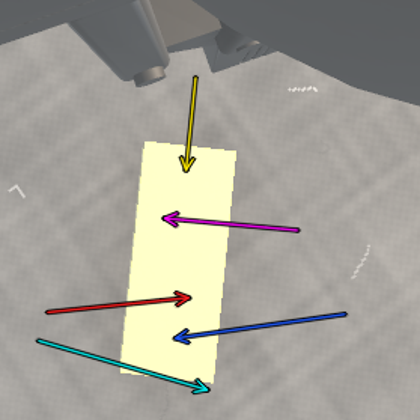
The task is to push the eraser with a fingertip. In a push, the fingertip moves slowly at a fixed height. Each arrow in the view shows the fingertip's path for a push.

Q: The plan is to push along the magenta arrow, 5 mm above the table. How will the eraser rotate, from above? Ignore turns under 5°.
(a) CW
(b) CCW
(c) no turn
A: b

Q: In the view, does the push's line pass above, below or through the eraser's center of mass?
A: Above it

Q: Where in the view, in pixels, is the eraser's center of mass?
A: (176, 261)

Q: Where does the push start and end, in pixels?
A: From (297, 230) to (164, 218)
